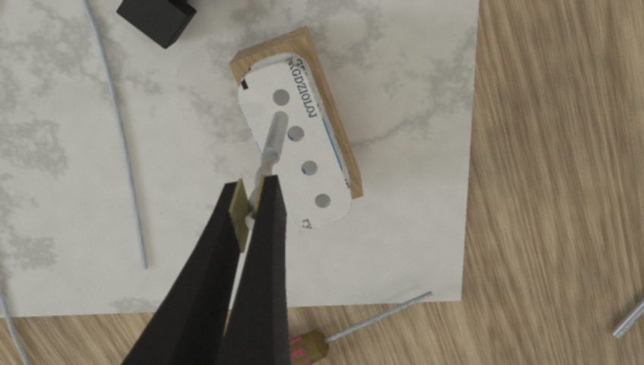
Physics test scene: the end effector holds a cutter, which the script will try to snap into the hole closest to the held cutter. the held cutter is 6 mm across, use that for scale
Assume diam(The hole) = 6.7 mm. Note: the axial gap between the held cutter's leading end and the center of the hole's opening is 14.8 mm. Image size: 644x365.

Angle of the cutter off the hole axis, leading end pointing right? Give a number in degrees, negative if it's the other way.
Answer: +0.4
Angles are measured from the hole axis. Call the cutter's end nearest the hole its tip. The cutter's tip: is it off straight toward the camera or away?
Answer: Toward, by 4.0°.
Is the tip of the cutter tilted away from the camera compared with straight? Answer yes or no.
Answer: no
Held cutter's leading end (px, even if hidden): (280, 118)
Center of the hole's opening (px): (281, 97)
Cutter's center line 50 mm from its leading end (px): (265, 179)
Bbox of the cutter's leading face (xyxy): [274, 112, 287, 124]
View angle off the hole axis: 15.6 degrees
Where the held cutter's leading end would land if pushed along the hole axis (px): (283, 107)
